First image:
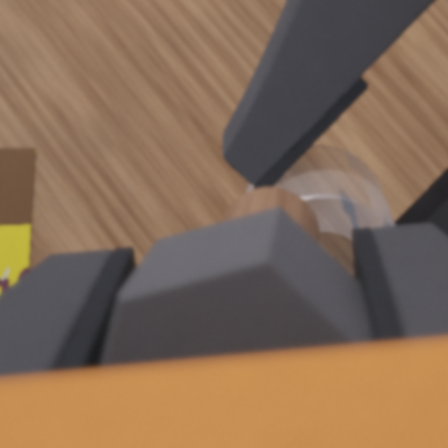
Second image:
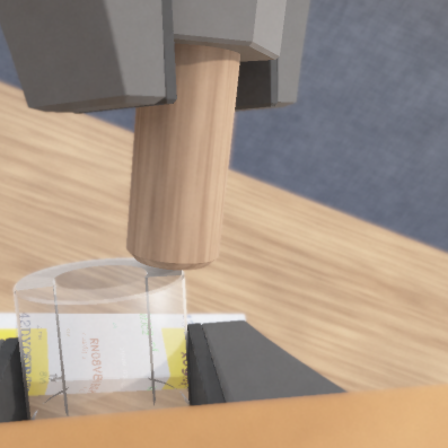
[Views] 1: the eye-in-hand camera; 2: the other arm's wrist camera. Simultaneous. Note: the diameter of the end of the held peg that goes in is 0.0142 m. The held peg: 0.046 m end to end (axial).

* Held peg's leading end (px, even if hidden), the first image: (270, 232)
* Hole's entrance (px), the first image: (322, 276)
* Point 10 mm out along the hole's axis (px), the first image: (326, 311)
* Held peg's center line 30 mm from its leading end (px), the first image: (249, 321)
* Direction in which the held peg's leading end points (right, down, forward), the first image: [-0.01, -0.10, 0.99]
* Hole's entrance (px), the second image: (100, 276)
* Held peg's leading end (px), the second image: (171, 259)
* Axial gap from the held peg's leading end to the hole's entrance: 1.9 mm
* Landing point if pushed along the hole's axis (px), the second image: (172, 271)
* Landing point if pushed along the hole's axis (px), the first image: (270, 227)
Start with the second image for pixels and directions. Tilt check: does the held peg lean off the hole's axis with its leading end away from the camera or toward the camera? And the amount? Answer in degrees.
Away, 3 degrees
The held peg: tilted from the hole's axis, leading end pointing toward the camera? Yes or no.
No
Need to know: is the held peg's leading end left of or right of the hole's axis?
Right
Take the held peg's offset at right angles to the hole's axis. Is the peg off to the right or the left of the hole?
It's off to the right.
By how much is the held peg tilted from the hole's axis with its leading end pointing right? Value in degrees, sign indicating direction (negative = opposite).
-8
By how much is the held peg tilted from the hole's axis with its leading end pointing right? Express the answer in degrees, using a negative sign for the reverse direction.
-8
